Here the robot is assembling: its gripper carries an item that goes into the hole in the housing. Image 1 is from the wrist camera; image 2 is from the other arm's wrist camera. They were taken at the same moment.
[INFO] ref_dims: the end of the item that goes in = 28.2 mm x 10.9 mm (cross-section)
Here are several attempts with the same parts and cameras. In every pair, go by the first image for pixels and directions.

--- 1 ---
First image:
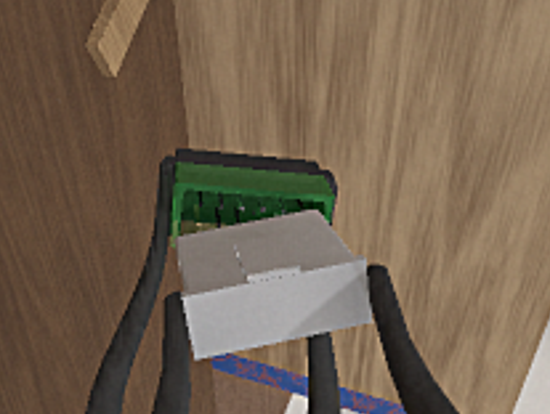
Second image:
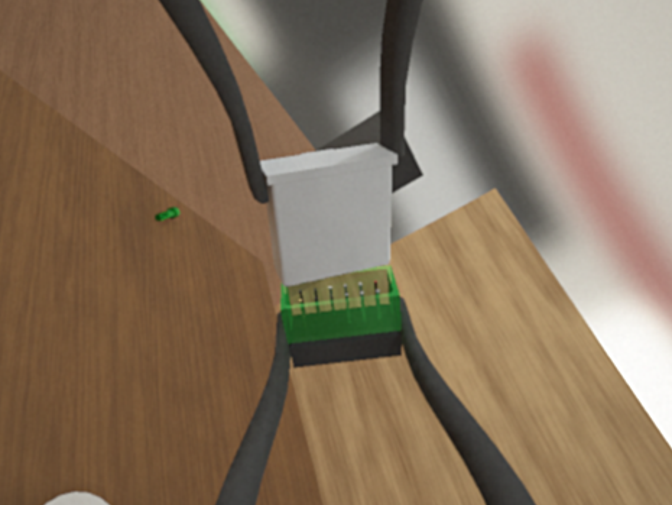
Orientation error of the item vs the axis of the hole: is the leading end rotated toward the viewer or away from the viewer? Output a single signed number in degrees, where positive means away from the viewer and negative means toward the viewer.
3
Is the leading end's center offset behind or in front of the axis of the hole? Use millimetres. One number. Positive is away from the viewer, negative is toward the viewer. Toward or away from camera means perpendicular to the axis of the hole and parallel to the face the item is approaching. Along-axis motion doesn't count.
2
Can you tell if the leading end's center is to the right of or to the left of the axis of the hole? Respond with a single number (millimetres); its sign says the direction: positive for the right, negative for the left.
-1
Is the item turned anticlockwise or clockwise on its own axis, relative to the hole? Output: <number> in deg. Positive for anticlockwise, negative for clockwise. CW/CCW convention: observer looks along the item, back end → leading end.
16
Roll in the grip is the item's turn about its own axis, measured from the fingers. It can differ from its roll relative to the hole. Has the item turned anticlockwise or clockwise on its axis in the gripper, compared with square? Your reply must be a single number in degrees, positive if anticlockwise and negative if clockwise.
1
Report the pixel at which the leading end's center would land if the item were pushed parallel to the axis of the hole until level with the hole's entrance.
[246, 231]
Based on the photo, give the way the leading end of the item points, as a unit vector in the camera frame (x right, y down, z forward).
[-0.14, -0.35, 0.93]

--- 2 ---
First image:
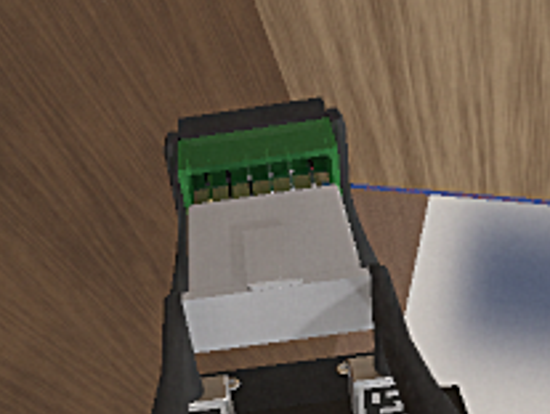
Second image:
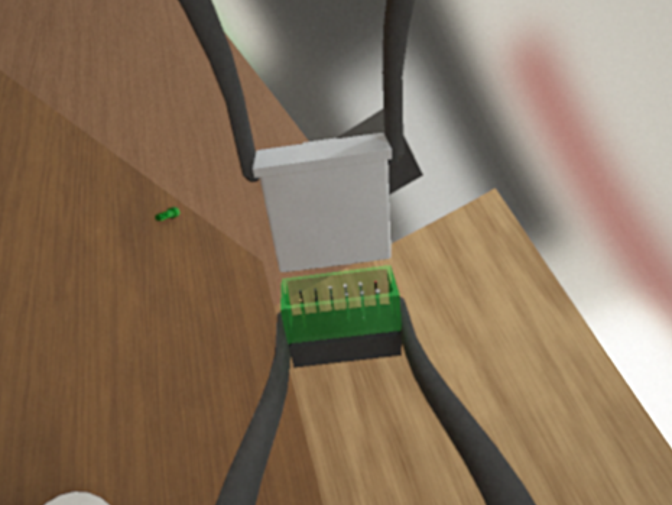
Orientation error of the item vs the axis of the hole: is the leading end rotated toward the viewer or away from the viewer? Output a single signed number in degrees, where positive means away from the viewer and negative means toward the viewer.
0
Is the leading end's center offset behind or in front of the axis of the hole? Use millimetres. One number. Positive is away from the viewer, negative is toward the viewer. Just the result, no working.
0
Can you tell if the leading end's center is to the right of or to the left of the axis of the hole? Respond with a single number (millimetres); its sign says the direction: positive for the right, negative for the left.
0
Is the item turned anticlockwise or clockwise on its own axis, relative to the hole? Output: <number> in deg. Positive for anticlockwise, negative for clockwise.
0
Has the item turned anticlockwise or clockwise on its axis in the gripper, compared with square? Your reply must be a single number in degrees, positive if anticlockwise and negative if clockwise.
0
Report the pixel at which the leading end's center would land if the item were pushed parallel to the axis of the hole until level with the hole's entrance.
[261, 189]
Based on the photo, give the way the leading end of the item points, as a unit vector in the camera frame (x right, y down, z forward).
[-0.04, -0.58, 0.81]

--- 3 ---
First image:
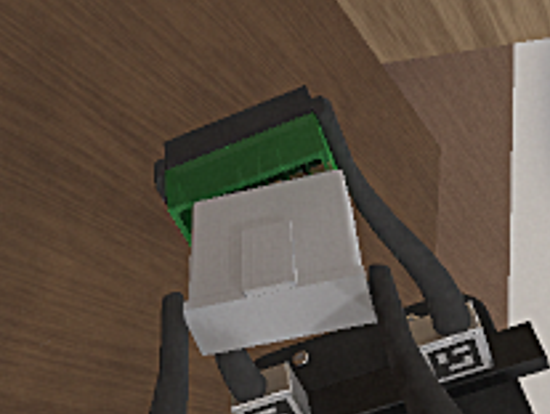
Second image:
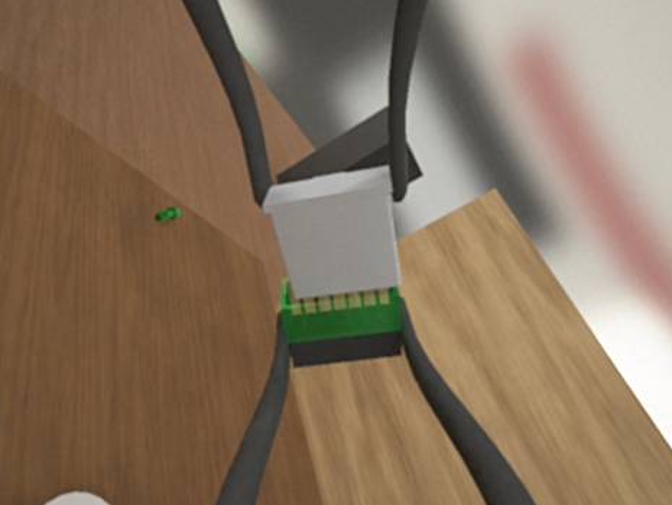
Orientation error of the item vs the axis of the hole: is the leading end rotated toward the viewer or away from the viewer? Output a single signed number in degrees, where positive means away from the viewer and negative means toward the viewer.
1
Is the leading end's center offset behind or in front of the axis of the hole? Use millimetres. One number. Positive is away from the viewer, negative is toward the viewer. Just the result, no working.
0
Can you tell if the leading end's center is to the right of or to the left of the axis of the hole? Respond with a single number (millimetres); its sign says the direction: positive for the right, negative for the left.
3
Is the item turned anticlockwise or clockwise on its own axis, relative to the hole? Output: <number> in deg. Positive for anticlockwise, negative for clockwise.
-6
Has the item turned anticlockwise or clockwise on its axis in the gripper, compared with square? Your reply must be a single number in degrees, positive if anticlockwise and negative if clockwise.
9
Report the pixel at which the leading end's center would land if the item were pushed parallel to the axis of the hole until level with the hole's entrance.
[271, 202]
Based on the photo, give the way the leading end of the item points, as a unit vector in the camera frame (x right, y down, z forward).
[0.00, -0.67, 0.75]

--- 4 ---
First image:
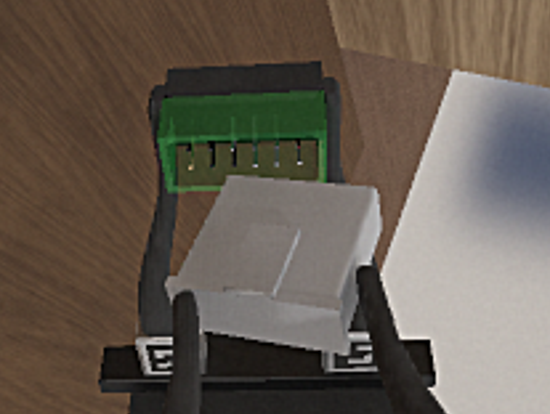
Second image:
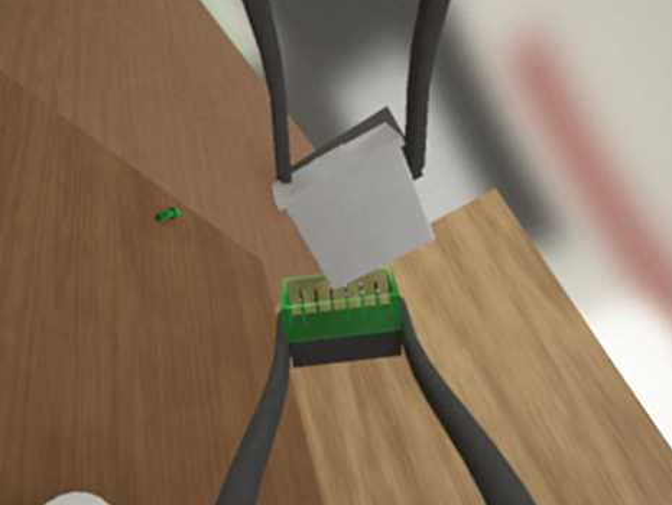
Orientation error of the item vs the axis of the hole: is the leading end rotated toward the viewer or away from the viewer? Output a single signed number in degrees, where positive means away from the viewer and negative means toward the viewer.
-2
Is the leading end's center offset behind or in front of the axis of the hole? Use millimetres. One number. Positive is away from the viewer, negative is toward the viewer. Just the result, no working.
1
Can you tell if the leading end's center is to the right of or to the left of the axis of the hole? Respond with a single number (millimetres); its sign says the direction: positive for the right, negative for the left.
11
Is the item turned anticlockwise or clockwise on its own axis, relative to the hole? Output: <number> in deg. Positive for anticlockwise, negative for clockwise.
8
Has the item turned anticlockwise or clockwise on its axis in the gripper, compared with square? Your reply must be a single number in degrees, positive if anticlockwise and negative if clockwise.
5
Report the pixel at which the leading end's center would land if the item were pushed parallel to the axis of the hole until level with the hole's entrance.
[302, 166]
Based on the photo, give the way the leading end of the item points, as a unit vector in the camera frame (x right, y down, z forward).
[0.35, -0.72, 0.60]

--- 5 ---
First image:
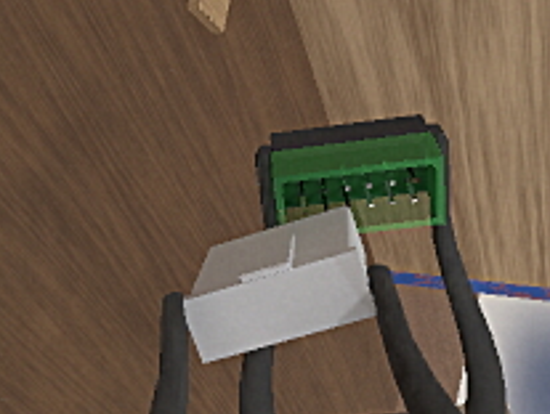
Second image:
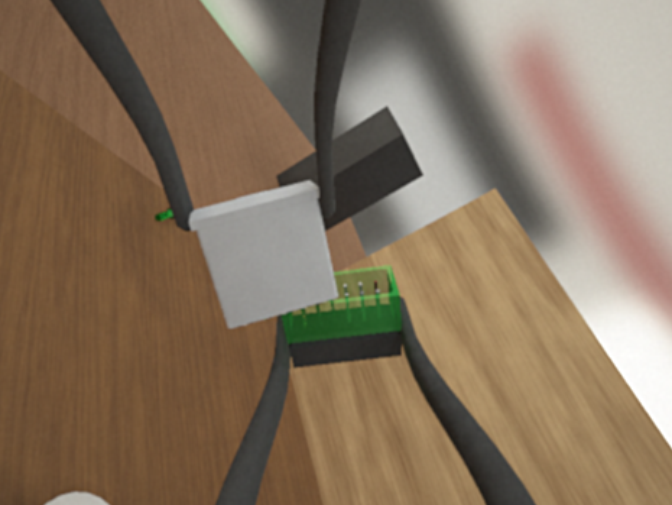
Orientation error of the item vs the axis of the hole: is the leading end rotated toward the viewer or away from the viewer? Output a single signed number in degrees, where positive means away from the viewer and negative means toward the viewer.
12
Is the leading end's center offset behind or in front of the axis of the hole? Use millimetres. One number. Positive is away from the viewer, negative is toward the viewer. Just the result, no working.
7
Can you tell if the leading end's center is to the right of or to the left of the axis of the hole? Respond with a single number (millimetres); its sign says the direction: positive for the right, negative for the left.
-15
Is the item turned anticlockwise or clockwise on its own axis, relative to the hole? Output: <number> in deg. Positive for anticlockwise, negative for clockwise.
13
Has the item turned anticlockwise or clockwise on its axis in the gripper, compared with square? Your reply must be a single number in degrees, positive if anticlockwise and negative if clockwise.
11
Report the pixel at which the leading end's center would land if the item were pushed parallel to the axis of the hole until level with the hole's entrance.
[285, 246]
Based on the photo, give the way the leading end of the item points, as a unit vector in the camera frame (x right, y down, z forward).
[0.13, -0.31, 0.94]
